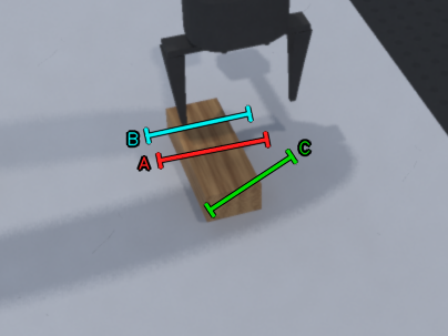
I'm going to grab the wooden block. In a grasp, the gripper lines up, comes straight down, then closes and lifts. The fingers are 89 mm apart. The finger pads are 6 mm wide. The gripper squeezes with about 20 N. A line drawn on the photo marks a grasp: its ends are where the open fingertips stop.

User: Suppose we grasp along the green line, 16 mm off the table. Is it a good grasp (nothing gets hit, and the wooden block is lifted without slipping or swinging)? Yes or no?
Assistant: No
